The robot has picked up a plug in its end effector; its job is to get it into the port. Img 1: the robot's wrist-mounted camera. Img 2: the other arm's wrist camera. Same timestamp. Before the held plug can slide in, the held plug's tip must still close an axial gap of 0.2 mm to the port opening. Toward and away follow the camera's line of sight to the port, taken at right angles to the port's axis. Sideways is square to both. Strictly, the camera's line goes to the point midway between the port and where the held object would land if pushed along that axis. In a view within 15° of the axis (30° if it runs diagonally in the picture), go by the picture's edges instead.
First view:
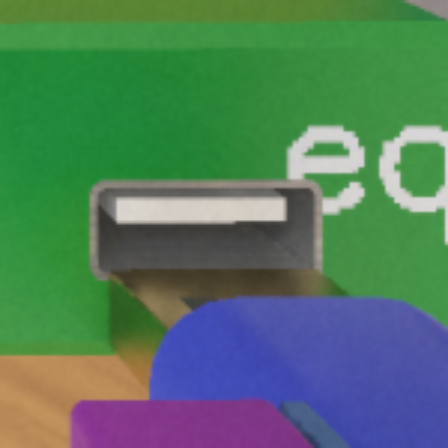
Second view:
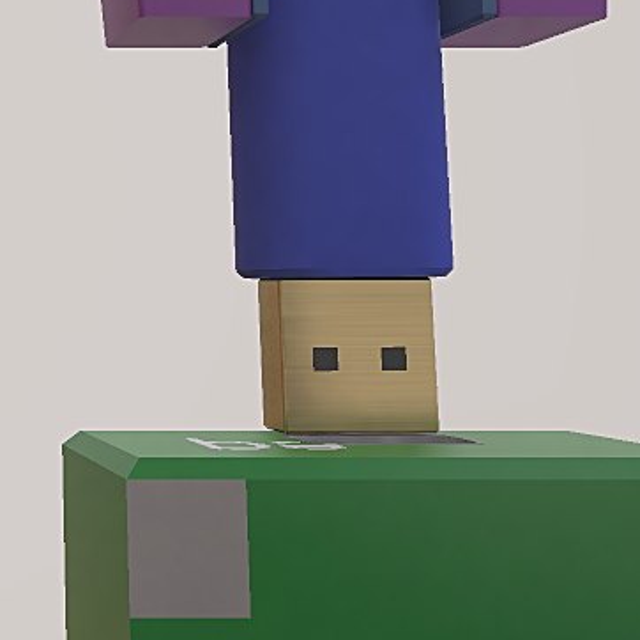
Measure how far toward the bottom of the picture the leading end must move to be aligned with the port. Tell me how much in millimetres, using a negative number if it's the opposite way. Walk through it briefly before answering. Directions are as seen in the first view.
Leading end at [212, 307], port at [206, 230]
Gap along the axis ≈ 0.2 mm
Pushed straight in, it lands at [211, 306]
Its miss has a component of 75.6 px toward the bottom of the picture
Scale that way ≈ 17.63 px/mm
Offset = 75.6 / 17.63 = 4.3 mm
So: -4.3
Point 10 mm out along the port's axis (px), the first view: [277, 293]
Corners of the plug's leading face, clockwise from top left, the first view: [106, 268], [318, 266], [318, 346], [107, 347]
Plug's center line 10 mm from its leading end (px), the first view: [285, 377]
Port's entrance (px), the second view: [380, 439]
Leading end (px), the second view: [349, 430]
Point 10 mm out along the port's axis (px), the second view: [374, 305]
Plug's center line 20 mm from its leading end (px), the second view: [337, 177]
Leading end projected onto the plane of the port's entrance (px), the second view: [349, 433]
